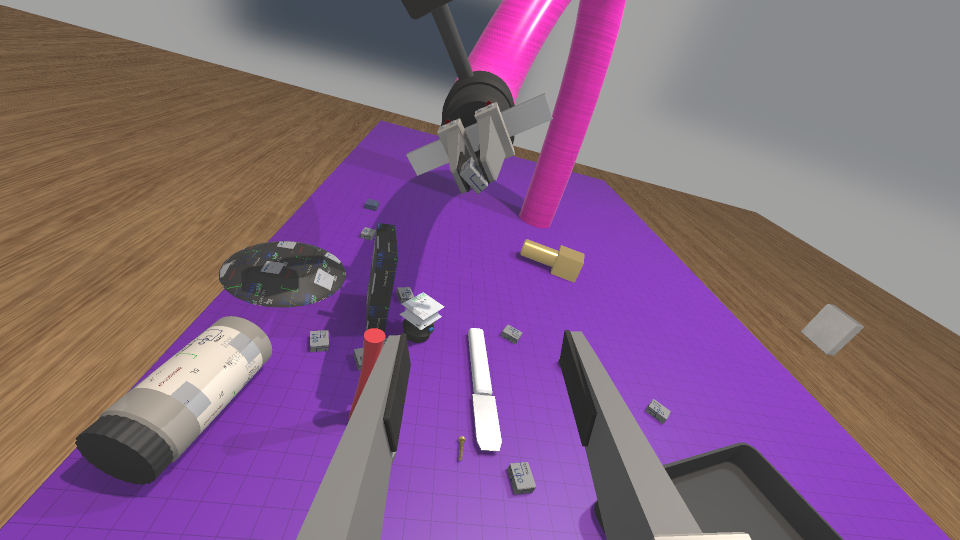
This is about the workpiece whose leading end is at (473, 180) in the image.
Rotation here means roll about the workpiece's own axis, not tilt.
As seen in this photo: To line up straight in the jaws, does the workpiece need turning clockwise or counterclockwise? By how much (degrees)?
18° clockwise
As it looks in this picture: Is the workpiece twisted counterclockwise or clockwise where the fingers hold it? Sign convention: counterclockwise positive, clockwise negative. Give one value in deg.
18
